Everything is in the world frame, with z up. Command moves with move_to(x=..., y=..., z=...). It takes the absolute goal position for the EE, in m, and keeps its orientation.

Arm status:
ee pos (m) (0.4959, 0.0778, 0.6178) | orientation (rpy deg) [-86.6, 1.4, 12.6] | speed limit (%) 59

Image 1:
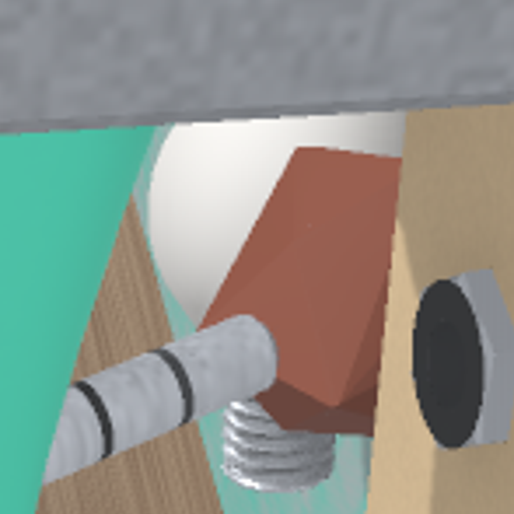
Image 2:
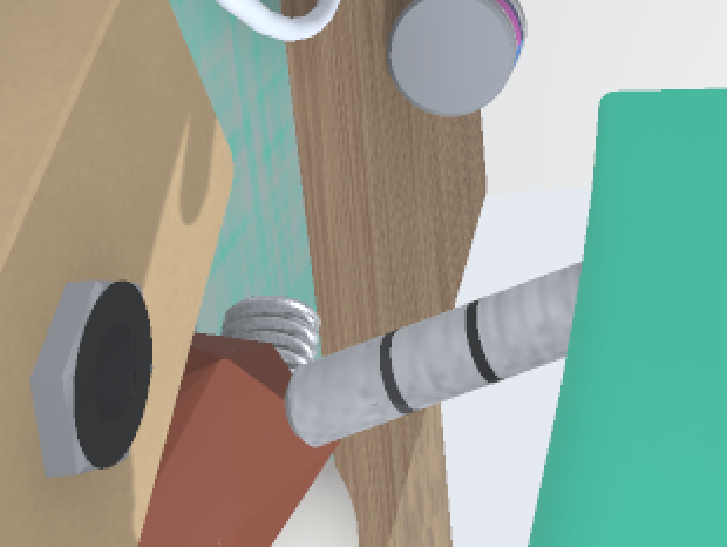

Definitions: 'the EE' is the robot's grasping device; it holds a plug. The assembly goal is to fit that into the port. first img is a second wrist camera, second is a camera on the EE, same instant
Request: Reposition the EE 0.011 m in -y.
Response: move_to(x=0.4959, y=0.0668, z=0.6178)
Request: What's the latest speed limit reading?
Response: 59%
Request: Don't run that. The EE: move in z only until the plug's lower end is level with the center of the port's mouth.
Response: move_to(x=0.4959, y=0.0778, z=0.6079)
